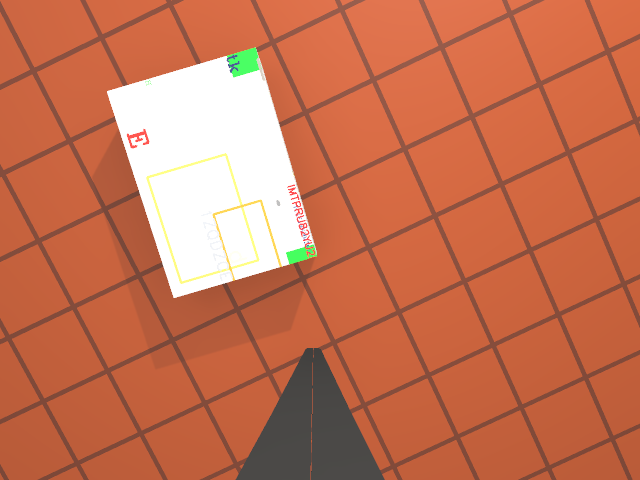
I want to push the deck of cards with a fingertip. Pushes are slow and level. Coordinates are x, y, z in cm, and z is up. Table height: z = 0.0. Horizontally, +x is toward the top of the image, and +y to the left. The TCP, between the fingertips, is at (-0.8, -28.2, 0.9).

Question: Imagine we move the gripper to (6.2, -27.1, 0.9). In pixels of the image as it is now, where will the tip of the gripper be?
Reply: (290, 214)

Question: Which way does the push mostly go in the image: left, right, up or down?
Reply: up

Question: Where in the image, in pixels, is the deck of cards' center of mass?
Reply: (219, 178)

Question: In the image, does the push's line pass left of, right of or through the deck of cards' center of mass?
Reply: Right of it

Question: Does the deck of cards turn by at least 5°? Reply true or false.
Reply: true

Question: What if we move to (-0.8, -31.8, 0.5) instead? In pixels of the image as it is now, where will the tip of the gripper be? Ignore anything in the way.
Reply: (380, 346)
